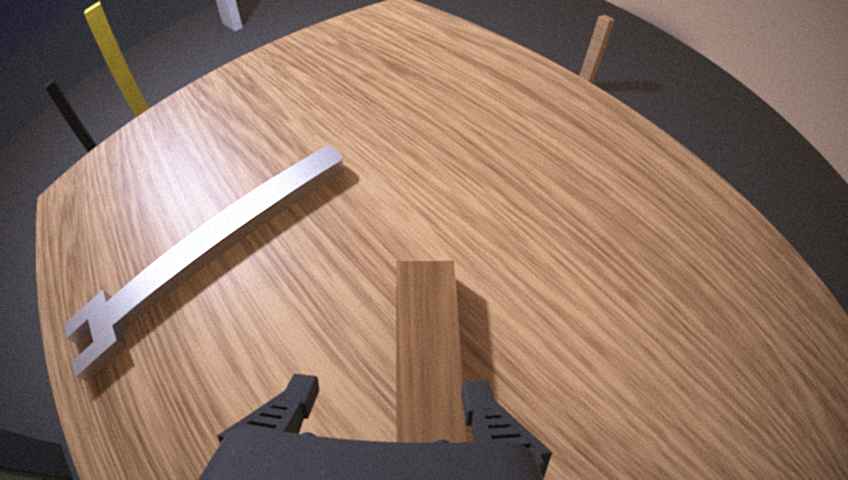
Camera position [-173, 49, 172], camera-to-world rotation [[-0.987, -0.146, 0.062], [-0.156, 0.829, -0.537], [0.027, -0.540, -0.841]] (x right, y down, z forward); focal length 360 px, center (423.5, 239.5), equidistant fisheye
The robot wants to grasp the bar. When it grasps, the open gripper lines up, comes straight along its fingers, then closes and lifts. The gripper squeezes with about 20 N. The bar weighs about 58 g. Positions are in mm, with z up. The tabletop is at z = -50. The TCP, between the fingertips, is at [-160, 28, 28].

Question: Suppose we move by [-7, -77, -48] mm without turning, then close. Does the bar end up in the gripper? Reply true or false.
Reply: false

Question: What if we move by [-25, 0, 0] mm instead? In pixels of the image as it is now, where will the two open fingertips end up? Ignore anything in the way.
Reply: [378, 396] and [521, 395]

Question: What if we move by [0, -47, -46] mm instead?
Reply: [359, 317] and [461, 319]

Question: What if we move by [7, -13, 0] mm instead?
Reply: [311, 350] and [448, 356]

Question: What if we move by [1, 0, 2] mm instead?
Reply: [315, 382] and [459, 387]

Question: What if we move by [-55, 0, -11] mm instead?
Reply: [452, 411] and [577, 403]

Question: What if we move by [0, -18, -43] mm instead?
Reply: [347, 365] and [455, 368]

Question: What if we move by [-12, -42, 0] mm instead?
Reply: [369, 296] and [499, 298]
